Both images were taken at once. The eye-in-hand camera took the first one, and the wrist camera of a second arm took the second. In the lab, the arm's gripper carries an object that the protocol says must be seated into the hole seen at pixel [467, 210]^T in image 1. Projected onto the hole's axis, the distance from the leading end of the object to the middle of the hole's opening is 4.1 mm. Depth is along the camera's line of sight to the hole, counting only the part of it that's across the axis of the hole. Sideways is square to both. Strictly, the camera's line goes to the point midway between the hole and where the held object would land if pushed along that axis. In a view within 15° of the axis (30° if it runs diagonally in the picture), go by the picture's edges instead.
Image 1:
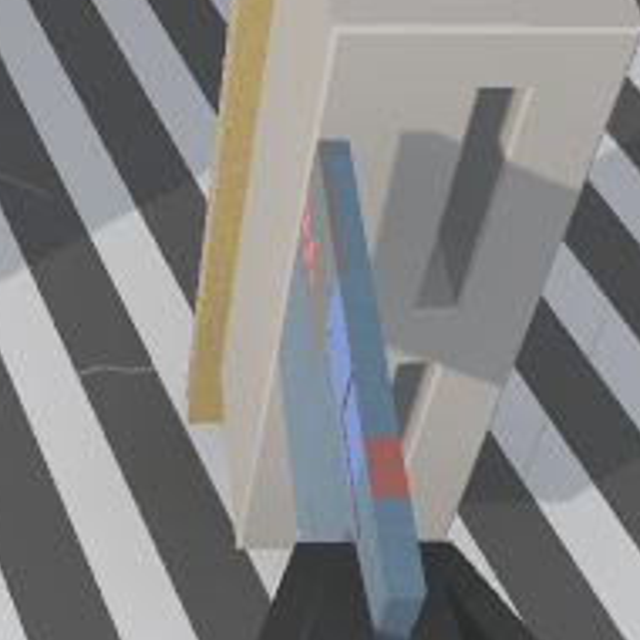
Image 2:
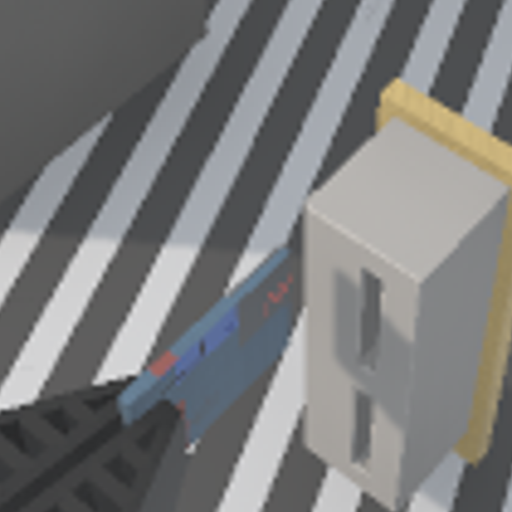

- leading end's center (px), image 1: (309, 252)
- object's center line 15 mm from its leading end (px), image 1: (335, 435)
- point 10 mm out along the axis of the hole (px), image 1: (494, 321)
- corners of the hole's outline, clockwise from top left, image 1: (481, 91), (527, 91), (455, 311), (416, 311)
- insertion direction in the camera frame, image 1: [-0.04, -0.74, 0.68]
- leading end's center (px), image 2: (285, 296)
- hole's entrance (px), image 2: (368, 324)
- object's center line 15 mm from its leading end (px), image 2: (216, 364)
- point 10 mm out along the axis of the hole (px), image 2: (324, 370)
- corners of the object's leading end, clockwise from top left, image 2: (279, 244), (291, 252), (291, 344), (281, 336)
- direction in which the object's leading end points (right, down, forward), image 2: [0.64, -0.58, 0.51]
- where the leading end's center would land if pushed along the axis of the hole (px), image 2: (303, 278)
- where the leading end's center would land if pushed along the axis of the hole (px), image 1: (303, 208)
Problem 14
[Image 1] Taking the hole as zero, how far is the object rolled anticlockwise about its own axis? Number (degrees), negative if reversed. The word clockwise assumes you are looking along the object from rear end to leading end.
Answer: 0
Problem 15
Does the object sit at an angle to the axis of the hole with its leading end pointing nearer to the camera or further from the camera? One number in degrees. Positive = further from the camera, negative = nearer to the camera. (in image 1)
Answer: +1
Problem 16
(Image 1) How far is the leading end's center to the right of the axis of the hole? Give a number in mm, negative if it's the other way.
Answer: -12
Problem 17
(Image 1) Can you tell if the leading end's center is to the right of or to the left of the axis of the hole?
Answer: left
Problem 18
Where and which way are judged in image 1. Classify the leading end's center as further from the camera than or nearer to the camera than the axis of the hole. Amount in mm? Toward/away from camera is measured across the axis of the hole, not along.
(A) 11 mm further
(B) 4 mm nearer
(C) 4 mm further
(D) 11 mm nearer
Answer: B
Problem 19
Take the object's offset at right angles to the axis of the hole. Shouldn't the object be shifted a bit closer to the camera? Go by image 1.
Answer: No
